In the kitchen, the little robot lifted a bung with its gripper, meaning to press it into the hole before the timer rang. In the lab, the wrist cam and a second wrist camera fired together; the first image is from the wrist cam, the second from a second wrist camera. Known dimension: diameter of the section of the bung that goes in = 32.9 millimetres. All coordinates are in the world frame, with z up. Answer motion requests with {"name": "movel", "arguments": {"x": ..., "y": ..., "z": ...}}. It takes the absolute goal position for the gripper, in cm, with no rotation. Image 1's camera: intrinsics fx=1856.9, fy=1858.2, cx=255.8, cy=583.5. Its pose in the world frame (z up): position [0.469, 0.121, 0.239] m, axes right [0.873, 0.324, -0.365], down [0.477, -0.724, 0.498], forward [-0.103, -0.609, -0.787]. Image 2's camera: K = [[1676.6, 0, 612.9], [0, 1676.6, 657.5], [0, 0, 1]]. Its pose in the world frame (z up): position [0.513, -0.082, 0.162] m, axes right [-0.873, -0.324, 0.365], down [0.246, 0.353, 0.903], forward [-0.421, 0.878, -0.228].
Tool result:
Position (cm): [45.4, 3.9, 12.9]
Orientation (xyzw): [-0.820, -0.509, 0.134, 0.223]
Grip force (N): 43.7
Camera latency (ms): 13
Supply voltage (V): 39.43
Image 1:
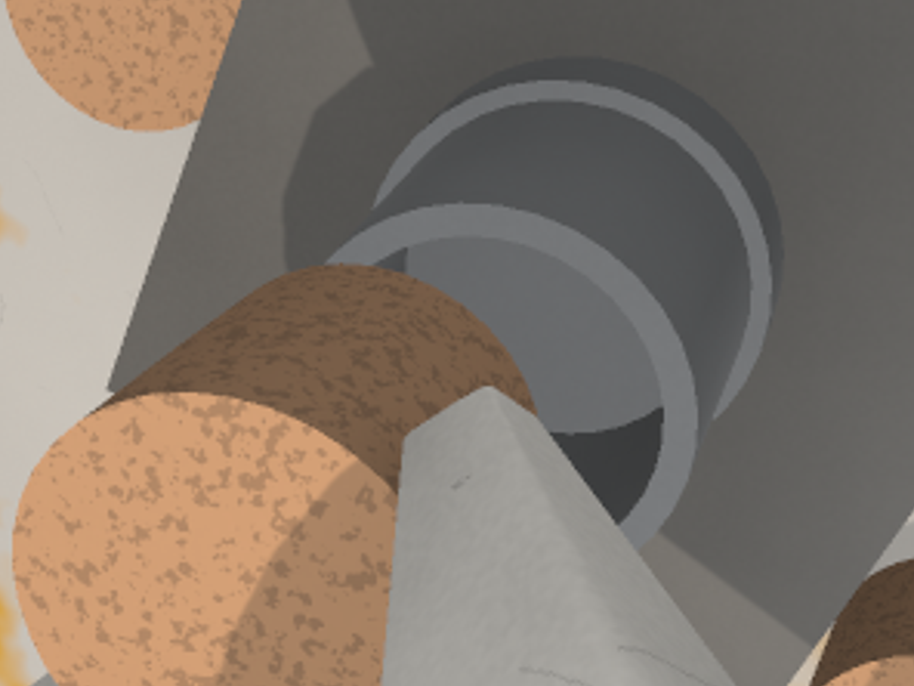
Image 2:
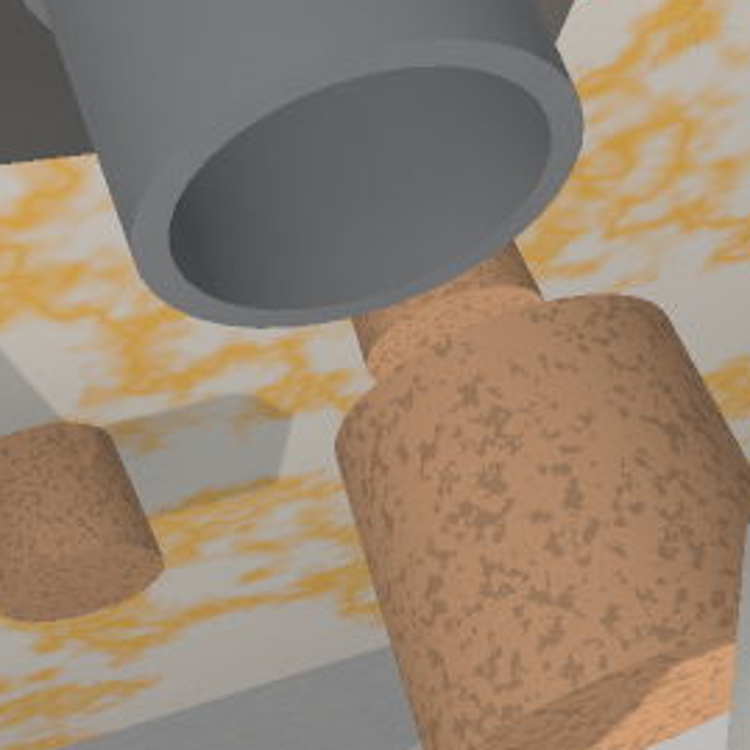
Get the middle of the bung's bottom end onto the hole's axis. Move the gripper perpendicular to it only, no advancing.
{"name": "movel", "arguments": {"x": 46.1, "y": 3.6, "z": 12.9}}
